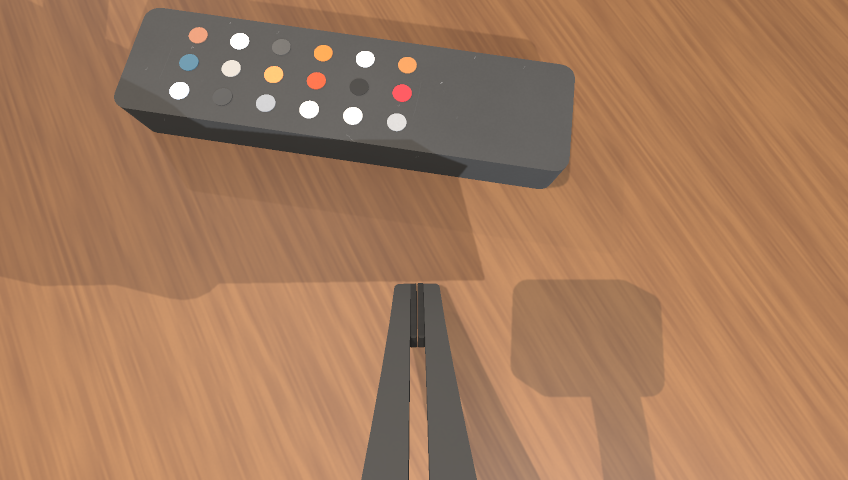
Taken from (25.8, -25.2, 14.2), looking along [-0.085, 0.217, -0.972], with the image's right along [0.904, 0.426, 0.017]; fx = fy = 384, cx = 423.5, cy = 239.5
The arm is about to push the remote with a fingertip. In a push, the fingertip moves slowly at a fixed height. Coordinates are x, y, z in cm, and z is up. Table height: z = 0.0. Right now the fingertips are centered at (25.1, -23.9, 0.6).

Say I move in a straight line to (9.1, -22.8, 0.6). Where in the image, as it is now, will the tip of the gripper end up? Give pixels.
(64, 90)

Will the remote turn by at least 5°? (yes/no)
no
